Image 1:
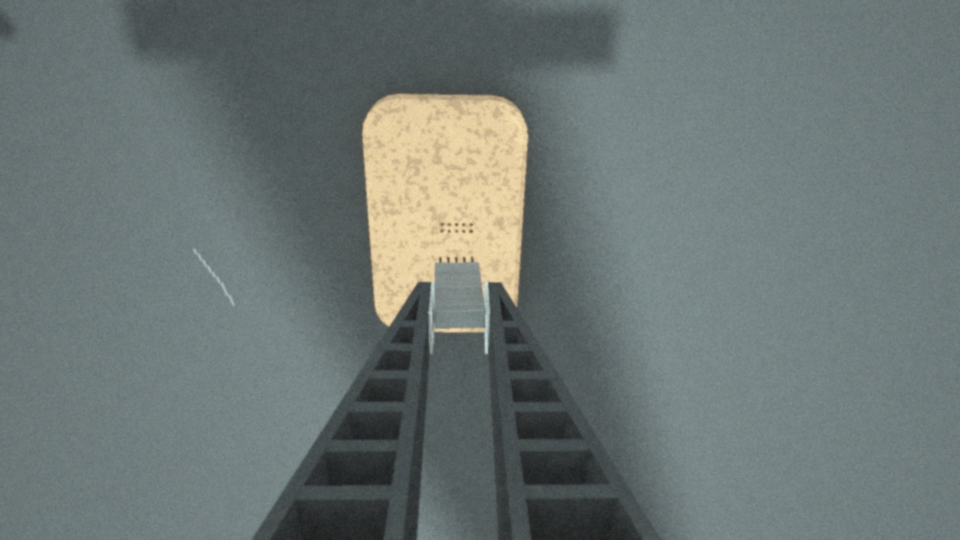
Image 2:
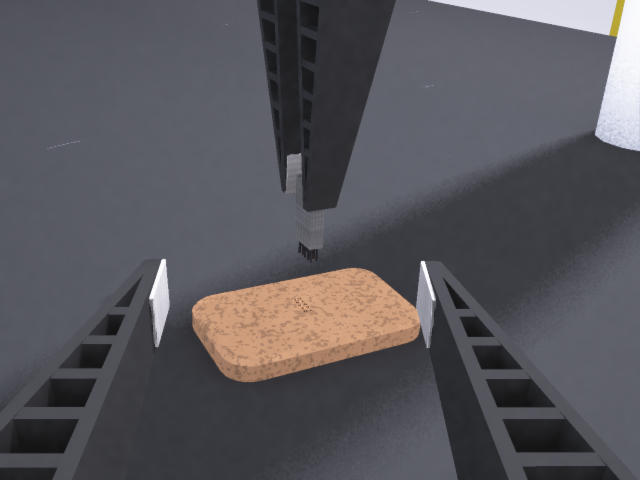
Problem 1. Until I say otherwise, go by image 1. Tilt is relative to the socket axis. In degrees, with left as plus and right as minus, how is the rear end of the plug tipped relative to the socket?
-2°

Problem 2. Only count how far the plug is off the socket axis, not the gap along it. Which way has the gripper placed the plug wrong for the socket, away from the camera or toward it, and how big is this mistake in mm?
Away from the camera, 1.3 mm.
